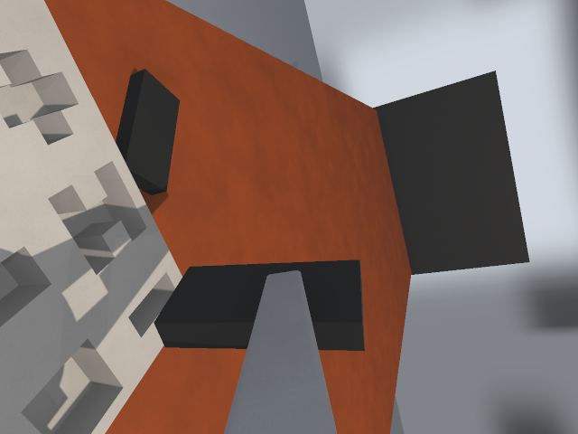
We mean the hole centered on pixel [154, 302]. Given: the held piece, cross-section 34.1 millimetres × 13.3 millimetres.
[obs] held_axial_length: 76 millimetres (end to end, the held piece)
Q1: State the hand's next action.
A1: Swing the held piece's back end 8 degrees towards the camera, pivoting on its tip. Move the held piece 0.6 mm up in the image and 32.1 mm away from the camera. Then guide it straight in.
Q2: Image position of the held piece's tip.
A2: (178, 303)
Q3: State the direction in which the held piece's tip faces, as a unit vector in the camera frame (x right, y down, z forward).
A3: [-0.97, 0.07, 0.23]
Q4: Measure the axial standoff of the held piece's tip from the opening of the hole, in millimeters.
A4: 40.8 mm
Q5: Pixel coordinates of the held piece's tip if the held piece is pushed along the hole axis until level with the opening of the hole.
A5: (106, 304)
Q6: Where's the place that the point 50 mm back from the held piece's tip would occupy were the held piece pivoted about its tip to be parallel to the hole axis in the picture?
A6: (288, 303)
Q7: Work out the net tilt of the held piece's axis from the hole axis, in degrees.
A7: 8 degrees
